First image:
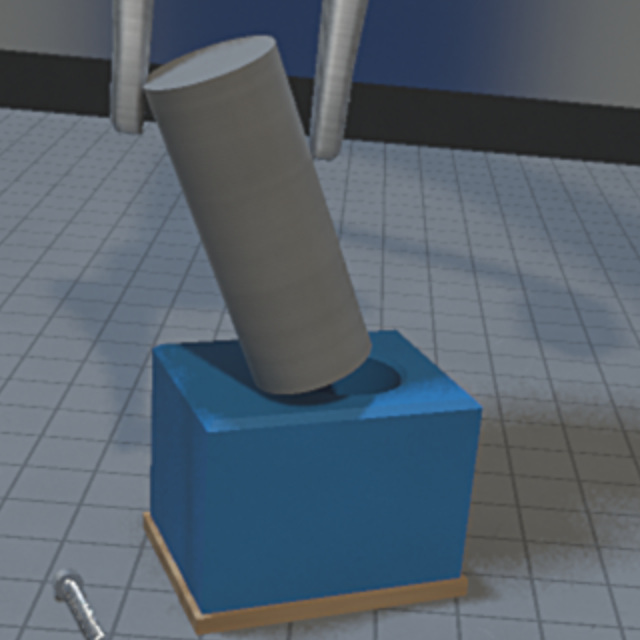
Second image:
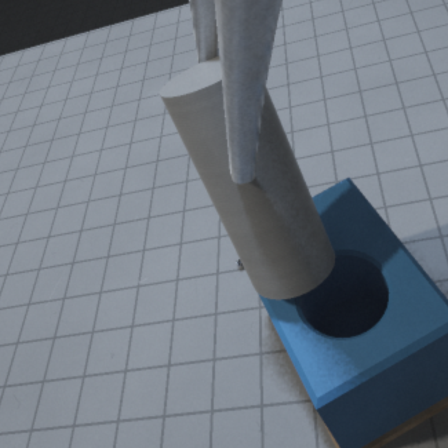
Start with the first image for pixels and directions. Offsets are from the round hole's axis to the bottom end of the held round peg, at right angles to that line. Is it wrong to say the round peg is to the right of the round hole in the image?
Yes
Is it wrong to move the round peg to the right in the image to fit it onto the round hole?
No
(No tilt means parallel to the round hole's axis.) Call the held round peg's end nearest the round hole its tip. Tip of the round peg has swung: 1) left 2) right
2
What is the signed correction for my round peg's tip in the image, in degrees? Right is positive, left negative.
-21°
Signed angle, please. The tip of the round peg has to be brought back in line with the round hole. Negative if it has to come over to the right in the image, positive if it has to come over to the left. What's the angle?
21°
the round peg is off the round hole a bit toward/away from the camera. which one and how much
toward, 11.1 mm
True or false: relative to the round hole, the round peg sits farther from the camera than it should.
False
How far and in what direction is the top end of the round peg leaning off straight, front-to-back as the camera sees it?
6° toward the camera
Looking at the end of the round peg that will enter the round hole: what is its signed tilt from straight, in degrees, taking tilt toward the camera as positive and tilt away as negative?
-6°
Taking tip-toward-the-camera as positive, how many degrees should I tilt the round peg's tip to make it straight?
6 degrees
